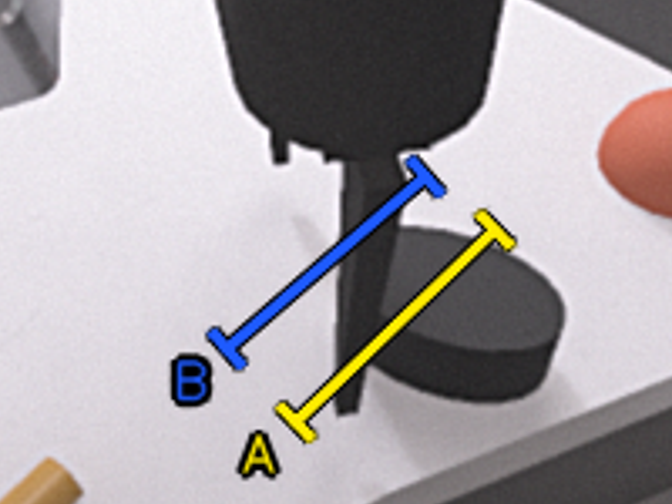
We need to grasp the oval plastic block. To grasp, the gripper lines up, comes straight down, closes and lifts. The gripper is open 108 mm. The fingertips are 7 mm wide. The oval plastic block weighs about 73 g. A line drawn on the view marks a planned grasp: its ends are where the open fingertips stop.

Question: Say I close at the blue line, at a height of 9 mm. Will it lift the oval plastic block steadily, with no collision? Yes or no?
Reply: No
